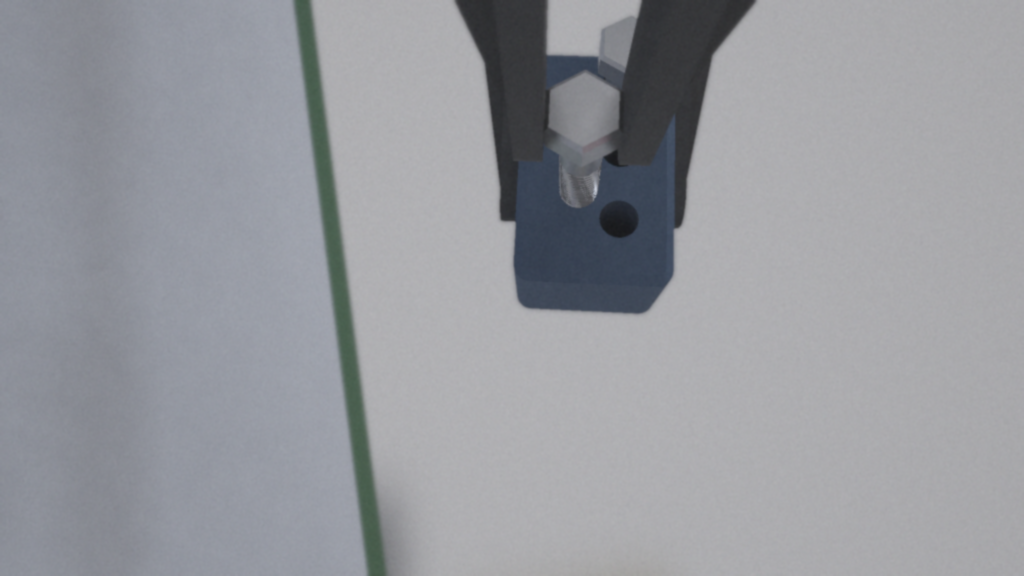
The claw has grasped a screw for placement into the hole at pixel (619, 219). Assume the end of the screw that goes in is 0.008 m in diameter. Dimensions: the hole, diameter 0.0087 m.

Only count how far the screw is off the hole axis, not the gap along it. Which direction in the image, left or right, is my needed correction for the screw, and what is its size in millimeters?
Right, 10 mm

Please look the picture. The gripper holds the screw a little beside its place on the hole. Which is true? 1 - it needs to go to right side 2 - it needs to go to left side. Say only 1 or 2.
1

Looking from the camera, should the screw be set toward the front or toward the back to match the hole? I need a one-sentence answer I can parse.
It should be set toward the front.

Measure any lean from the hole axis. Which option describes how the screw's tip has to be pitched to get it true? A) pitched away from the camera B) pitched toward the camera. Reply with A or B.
B

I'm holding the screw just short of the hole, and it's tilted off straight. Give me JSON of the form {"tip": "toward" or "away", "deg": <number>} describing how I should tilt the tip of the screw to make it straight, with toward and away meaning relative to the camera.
{"tip": "toward", "deg": 2.9}
